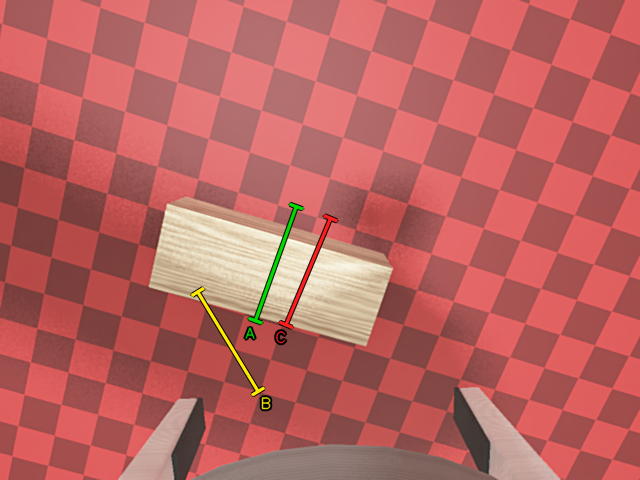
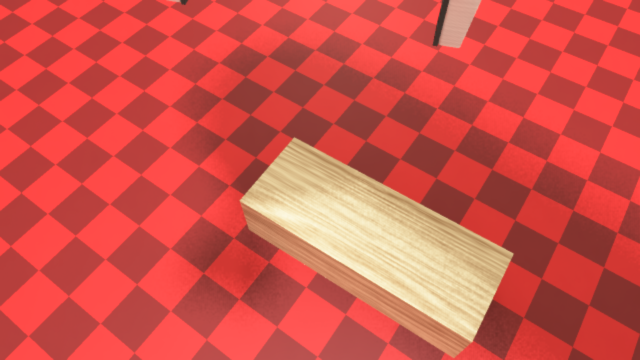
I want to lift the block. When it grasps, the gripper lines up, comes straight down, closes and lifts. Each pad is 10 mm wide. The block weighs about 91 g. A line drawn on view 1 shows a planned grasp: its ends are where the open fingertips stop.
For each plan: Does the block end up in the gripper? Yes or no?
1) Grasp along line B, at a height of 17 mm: No
